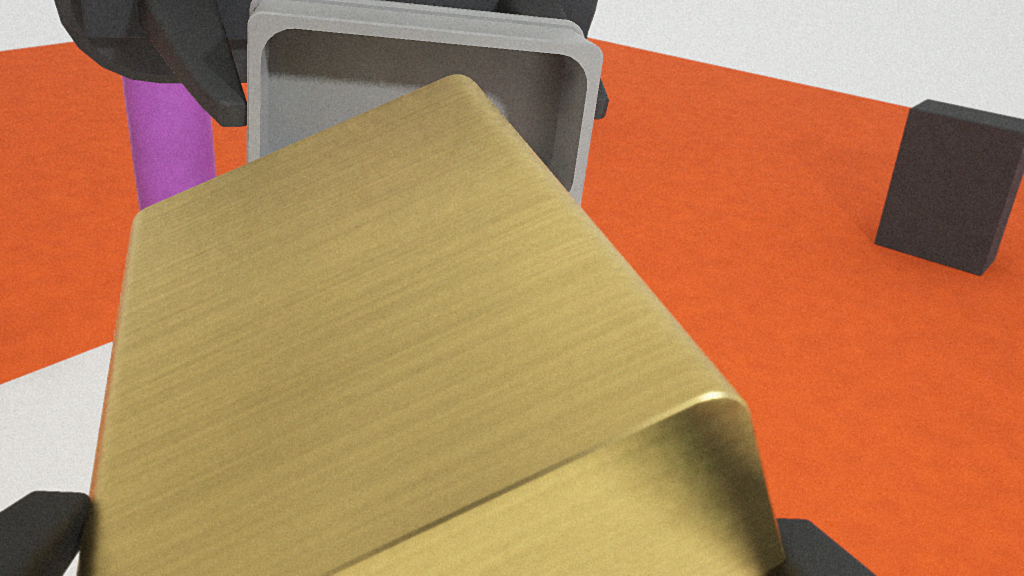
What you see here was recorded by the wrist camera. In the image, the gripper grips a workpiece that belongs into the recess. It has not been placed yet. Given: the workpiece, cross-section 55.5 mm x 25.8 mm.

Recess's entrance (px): x=425, y=123
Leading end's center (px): x=334, y=212
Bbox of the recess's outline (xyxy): [259, 25, 591, 209]
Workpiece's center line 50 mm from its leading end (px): x=389, y=401
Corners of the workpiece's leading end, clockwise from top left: x=120, y=217, x=470, y=65, x=523, y=207, x=209, y=349
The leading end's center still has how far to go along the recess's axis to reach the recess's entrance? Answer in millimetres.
Can't tell exactly when looking along the axis: about 18 to 37 mm. A look from the side would settle it.
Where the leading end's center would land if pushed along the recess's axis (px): x=336, y=157
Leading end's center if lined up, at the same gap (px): x=442, y=172
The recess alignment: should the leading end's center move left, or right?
Right
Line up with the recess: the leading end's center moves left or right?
Right
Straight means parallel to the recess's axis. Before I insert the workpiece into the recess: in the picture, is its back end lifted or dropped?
Dropped
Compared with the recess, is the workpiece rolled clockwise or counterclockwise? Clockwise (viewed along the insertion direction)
Counterclockwise
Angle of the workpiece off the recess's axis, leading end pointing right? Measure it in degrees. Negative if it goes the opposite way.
-7
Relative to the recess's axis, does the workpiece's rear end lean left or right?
Right
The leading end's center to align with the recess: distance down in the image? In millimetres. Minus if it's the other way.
-6
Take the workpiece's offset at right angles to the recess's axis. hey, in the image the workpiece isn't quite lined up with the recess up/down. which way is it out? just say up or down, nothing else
down
